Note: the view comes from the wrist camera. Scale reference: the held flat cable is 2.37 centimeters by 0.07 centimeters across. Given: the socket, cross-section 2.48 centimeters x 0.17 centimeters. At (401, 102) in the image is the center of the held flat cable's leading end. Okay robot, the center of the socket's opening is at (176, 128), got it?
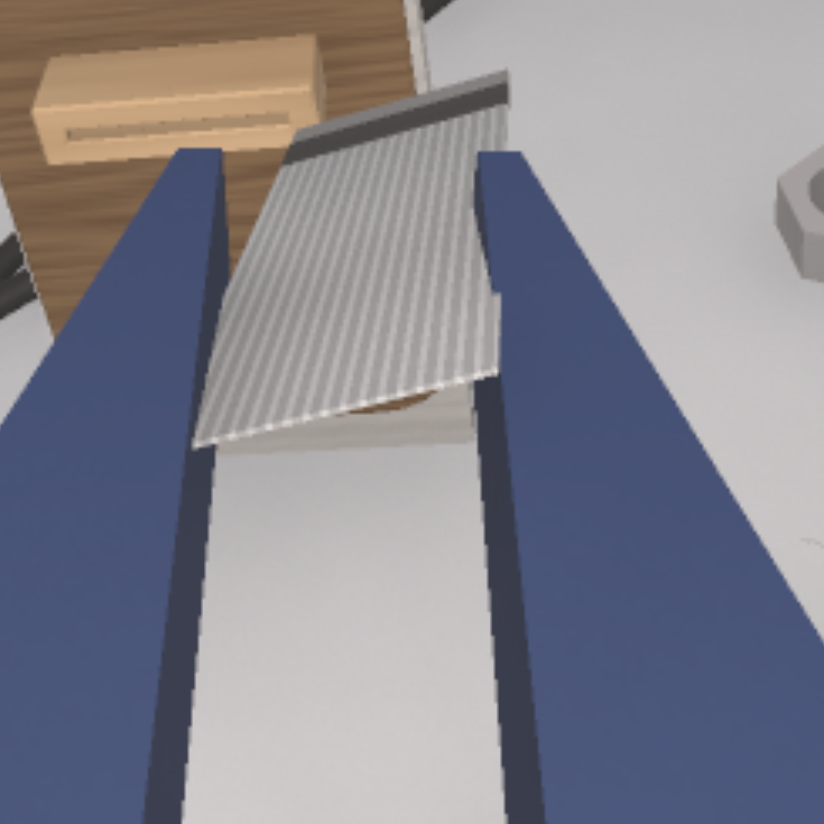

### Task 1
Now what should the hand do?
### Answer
Swing the held flat cable's tail end 8 degrees to the right and 20 degrees away from the viewer, pivoting on its tip. Twist it 13 degrees clockwise, as seen from its tail end. Move the held flat cable 23.9 mm to the left and 7.8 mm away from the viewer. Then slide it straight in.
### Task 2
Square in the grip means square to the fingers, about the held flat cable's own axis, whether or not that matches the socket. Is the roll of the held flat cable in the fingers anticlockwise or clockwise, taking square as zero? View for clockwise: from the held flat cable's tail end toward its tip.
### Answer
Anticlockwise
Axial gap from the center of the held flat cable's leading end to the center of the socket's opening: 1.1 mm
